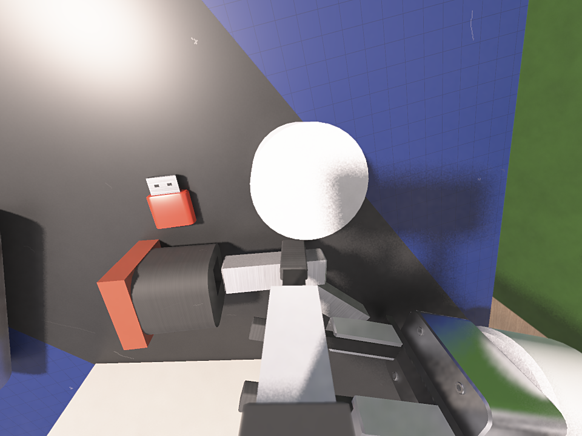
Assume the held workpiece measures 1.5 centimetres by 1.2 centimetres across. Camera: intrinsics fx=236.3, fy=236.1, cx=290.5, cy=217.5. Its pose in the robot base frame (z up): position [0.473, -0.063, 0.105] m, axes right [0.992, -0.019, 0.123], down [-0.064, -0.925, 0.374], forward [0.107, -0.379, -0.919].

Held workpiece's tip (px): (224, 274)
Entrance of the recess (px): (217, 275)
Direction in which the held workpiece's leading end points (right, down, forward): [-0.99, 0.06, -0.11]
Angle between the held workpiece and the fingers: 97°
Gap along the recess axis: 4.8 mm
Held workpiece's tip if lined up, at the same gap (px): (226, 274)
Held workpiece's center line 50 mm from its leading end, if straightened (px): (318, 266)
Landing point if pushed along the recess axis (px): (214, 275)
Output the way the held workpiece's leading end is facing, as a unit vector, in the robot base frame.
[-1.00, 0.00, 0.00]
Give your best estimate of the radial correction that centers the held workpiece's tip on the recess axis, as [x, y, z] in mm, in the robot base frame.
[0.0, -4.0, -5.4]
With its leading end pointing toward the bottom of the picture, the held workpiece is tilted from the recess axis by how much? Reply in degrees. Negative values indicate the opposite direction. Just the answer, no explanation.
0
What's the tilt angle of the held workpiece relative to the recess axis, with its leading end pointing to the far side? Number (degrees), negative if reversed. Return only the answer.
0
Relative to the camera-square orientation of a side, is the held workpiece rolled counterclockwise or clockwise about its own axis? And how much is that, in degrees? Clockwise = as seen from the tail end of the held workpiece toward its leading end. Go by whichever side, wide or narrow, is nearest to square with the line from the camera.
Counterclockwise, 35°
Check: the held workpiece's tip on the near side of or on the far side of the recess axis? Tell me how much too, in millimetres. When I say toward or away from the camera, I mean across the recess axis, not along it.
Unclear from this view: probably between 15.0 mm to the near side and 4.0 mm to the near side. A closer look or another angle would help.
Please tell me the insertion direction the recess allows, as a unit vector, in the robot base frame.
[-1.00, 0.00, 0.00]
